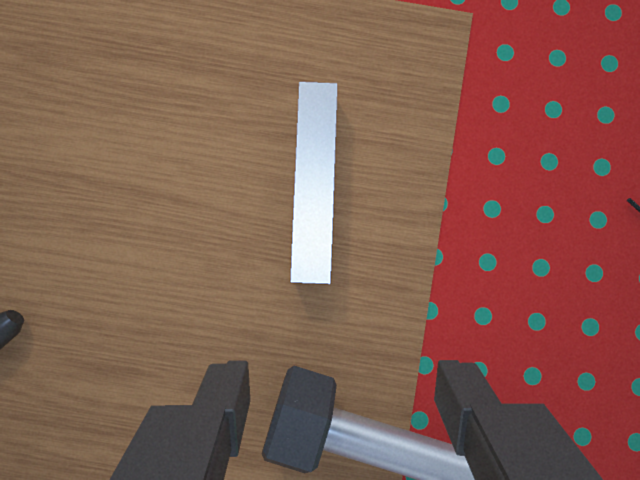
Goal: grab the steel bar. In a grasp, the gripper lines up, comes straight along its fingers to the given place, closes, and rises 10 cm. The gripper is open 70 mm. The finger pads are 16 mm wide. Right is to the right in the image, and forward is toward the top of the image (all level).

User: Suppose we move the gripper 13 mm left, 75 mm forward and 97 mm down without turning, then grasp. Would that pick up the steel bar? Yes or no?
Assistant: Yes

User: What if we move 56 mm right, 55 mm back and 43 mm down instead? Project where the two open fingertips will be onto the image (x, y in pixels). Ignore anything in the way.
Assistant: (381, 470) and (527, 469)
